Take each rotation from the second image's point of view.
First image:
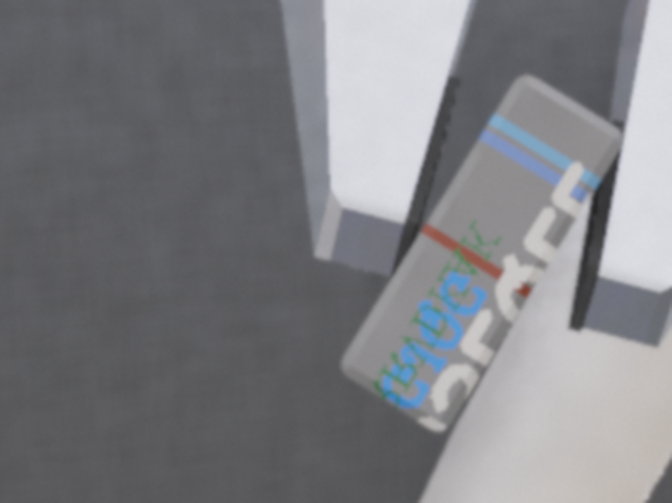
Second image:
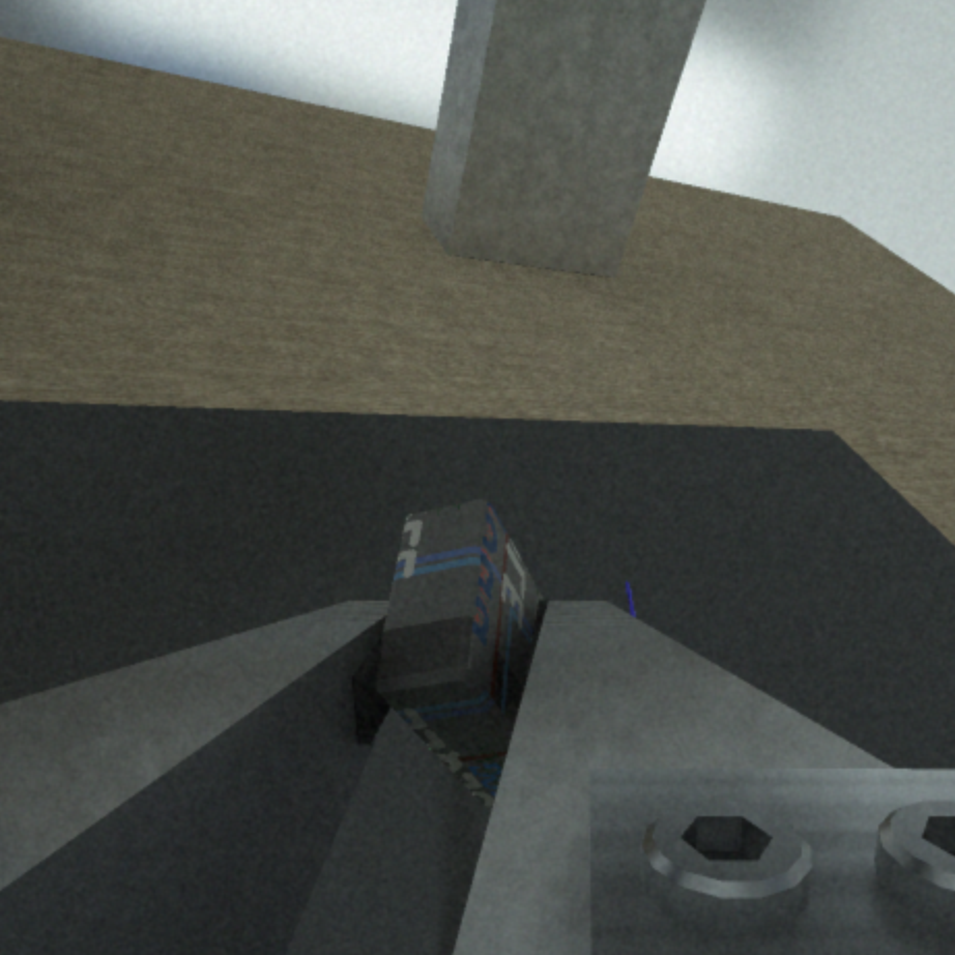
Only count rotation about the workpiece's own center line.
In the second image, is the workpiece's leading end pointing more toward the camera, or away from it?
away
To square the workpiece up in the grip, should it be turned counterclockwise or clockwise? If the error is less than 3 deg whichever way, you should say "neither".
clockwise
